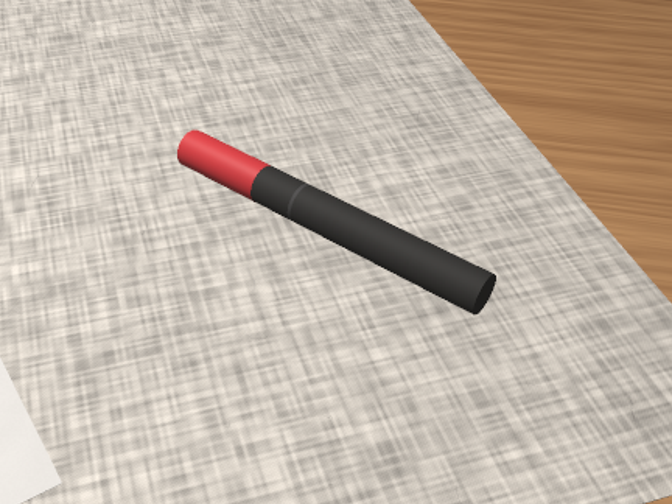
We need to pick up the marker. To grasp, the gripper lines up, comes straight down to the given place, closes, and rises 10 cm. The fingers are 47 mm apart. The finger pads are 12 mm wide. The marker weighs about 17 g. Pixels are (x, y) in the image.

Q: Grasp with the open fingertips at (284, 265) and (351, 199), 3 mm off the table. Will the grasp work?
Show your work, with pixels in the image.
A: Way in: clear.
The fingers overlap it by 13 mm from their tips.
Width at the pads: 15 mm
Once gripped, the pads press on it head-on.
Weight: about 17 g
Center of mass: (322, 213), 1 mm horizontally from the middle of where it's gripped
The pads can hold that.
Answer: Yes
